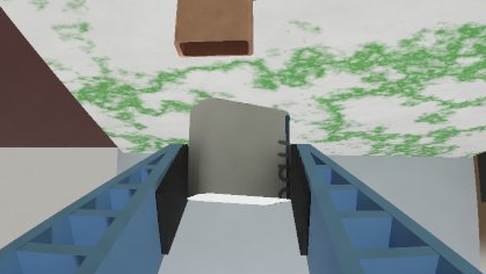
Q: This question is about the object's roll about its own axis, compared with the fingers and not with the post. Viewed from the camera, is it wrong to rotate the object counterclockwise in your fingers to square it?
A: No
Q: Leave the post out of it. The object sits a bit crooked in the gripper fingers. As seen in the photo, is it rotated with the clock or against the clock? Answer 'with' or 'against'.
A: with
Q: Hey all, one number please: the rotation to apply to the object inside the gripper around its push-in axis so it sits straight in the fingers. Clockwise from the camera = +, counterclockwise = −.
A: -28°
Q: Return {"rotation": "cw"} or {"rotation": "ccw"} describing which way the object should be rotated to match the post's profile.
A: {"rotation": "ccw"}
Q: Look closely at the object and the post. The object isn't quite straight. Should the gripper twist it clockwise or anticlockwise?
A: anticlockwise
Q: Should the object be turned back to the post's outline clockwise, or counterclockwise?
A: counterclockwise
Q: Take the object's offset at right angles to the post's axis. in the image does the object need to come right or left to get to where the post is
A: left
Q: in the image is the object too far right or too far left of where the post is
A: too far right
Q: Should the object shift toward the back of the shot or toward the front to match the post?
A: Toward the front
